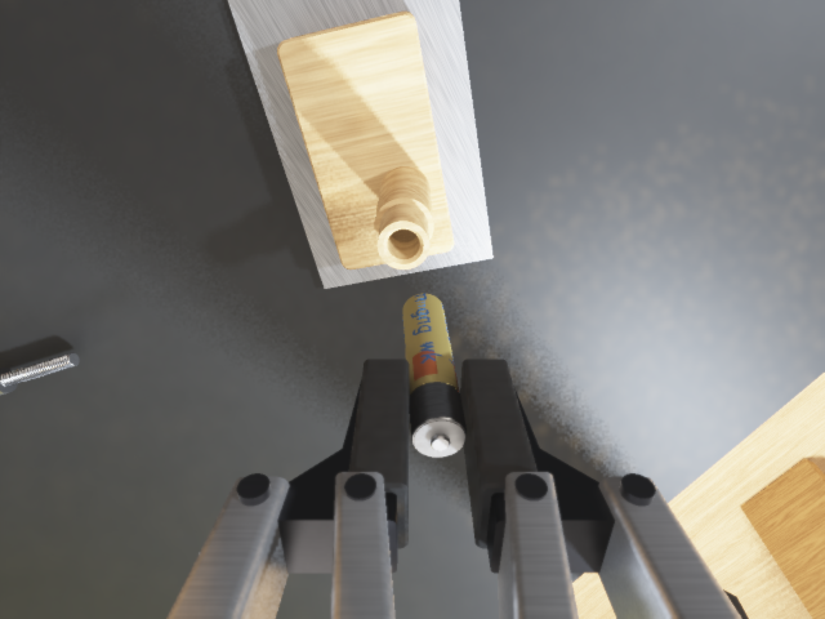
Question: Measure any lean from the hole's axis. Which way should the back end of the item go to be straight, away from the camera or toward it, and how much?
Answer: Toward the camera, 1.7 degrees.
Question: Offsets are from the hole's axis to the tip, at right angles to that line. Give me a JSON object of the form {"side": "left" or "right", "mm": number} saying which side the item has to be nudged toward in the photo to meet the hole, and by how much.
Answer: {"side": "left", "mm": 6}
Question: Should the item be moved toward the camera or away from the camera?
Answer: away from the camera
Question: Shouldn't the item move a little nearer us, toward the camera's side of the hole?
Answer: No
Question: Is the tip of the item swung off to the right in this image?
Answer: No.
